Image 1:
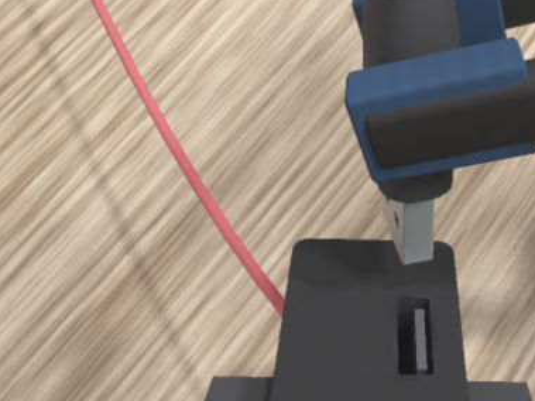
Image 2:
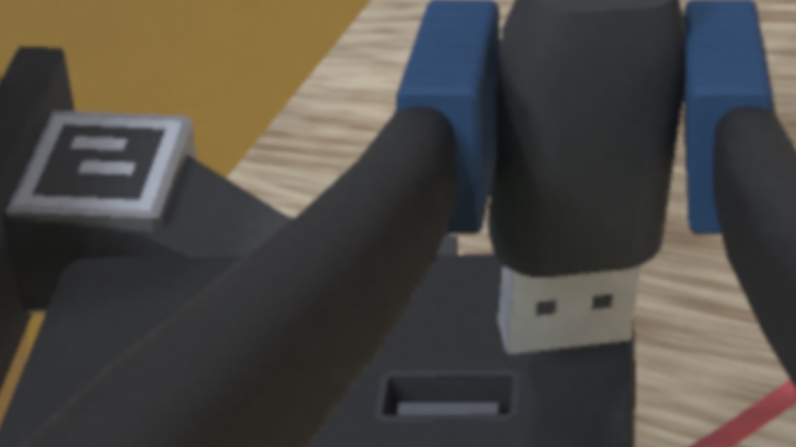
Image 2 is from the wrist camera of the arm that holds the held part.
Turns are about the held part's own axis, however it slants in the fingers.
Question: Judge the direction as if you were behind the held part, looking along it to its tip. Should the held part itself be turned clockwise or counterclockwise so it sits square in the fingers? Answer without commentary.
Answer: clockwise
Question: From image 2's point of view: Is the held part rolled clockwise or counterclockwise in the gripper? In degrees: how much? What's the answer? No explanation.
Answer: counterclockwise, 14°
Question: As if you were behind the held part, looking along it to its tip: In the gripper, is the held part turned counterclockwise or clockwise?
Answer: counterclockwise
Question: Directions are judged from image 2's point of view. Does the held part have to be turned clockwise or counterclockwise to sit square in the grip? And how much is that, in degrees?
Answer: clockwise, 14°
